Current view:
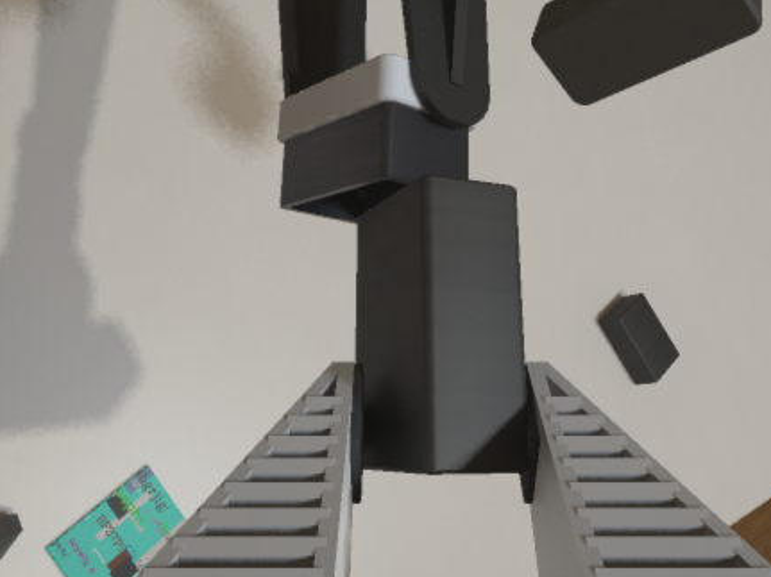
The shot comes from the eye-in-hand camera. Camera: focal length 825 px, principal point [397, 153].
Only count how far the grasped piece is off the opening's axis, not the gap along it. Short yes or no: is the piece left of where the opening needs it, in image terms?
No
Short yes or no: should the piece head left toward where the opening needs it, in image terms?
Yes
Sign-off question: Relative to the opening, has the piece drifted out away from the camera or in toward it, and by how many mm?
In toward the camera, 13.8 mm
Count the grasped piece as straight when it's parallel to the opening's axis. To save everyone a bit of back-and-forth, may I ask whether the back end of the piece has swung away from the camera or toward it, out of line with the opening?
Toward
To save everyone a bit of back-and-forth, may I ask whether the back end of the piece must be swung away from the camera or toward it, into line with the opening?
Away
